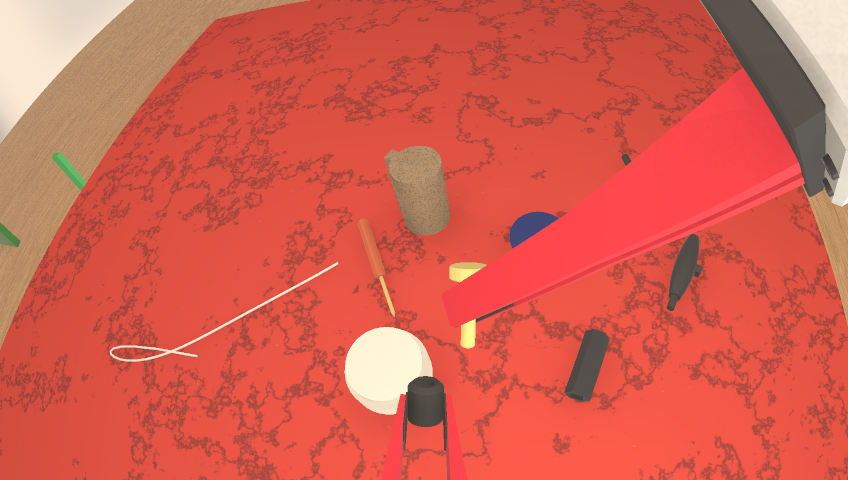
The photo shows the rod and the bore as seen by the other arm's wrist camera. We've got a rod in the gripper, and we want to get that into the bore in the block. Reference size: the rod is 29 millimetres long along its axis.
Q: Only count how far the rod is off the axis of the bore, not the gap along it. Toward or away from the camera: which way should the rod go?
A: Away from the camera
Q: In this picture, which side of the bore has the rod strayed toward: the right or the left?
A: It has strayed toward the right.
